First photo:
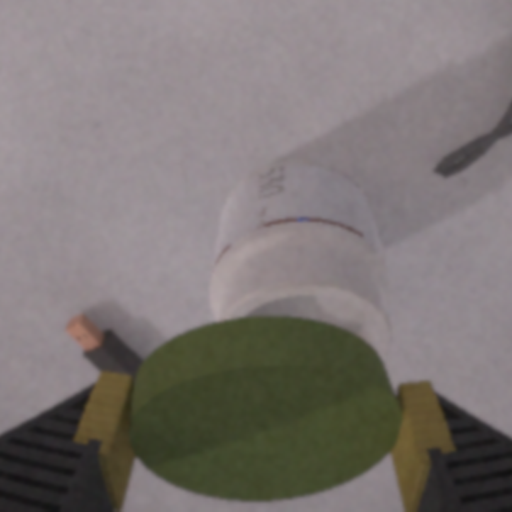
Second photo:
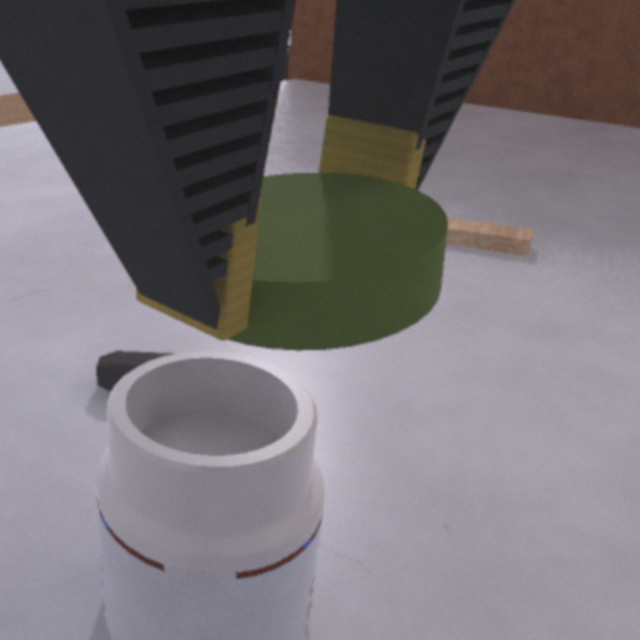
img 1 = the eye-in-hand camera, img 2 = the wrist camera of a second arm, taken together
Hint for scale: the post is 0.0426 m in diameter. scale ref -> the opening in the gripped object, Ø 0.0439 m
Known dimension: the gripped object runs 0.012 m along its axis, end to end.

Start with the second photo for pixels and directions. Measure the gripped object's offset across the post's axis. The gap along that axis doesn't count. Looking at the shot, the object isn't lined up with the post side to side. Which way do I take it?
Left
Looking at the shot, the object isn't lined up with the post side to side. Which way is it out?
Right
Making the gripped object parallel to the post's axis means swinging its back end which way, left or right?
Right
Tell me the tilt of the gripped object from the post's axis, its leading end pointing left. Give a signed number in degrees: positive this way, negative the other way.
-5
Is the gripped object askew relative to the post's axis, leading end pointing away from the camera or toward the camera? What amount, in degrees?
Away, 4°
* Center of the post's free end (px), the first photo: (304, 346)
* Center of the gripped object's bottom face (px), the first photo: (262, 396)
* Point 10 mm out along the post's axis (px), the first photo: (306, 375)
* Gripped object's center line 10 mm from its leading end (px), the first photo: (266, 436)
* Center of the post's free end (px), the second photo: (210, 401)
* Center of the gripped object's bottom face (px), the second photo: (299, 280)
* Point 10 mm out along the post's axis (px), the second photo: (211, 359)
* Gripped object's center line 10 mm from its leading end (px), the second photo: (299, 230)
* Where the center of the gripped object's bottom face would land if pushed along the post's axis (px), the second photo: (288, 404)
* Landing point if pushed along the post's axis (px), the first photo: (264, 310)
